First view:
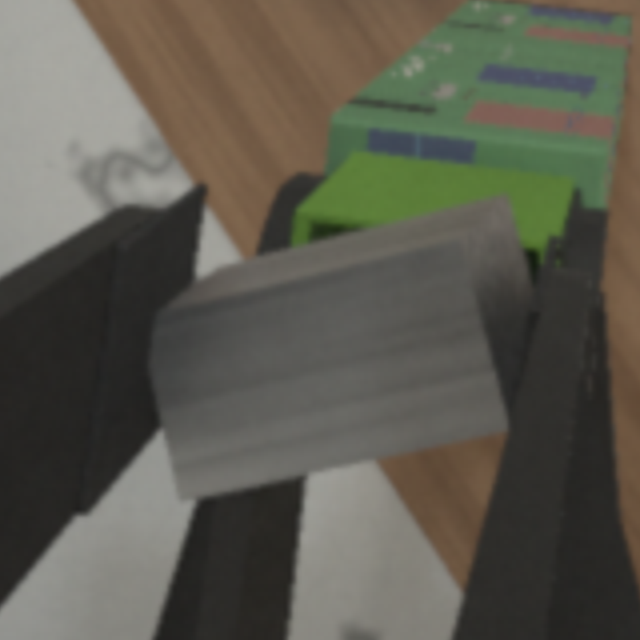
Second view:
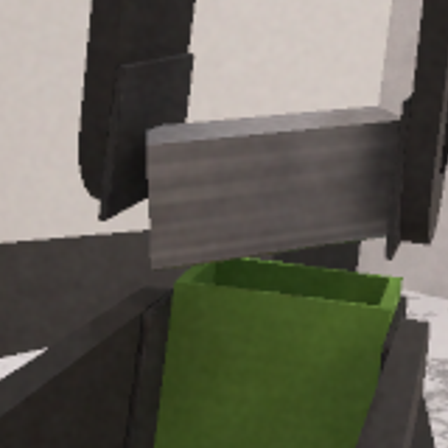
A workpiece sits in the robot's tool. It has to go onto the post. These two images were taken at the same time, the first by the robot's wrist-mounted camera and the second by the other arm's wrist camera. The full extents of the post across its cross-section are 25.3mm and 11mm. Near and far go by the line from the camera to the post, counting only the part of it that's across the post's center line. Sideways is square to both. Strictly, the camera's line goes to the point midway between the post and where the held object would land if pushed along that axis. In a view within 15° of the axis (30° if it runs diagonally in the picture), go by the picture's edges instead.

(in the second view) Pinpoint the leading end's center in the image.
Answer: (279, 235)

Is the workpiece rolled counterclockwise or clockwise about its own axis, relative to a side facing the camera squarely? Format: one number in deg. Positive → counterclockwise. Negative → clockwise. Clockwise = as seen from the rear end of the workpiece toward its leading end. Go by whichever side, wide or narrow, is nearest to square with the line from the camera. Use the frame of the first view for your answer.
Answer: -27

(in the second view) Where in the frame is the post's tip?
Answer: (294, 279)

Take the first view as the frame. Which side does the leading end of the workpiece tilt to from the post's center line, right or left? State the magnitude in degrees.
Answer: Right, 8°

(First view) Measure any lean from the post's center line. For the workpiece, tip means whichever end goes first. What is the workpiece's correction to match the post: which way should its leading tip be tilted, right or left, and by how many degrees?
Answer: Left, 8 degrees

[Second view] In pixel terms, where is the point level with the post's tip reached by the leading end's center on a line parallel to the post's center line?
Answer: (274, 278)

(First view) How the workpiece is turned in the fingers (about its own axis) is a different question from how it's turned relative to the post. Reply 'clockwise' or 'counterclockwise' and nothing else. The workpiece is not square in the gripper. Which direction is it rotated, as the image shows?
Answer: counterclockwise

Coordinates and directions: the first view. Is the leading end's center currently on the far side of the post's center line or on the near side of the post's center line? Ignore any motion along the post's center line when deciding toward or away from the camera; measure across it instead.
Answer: Far side

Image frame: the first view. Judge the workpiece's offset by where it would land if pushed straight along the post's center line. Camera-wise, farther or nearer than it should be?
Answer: Farther

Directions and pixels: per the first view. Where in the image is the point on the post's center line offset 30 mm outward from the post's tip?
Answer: (335, 442)

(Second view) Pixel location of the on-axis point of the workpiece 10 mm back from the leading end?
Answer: (275, 152)

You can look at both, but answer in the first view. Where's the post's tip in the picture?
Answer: (419, 286)

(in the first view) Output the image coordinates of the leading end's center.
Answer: (382, 310)

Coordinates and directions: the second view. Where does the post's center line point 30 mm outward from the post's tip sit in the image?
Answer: (323, 33)

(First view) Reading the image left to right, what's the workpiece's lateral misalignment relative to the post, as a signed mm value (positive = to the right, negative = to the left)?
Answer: -1.9 mm

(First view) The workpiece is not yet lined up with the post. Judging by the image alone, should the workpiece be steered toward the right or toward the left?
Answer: Toward the right

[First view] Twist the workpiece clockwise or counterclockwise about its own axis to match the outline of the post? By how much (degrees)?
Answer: Clockwise, 23°

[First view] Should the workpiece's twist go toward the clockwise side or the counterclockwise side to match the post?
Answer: clockwise

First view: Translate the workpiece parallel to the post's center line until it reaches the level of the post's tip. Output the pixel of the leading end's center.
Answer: (394, 289)

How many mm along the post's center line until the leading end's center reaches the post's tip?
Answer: 5.2 mm

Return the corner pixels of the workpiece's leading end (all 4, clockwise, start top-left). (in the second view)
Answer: (150, 237), (380, 206), (411, 234), (151, 272)

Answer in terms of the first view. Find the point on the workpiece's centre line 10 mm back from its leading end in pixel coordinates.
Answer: (335, 354)

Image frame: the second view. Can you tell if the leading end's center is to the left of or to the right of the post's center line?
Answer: Left

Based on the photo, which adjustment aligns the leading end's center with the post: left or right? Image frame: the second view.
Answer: Right
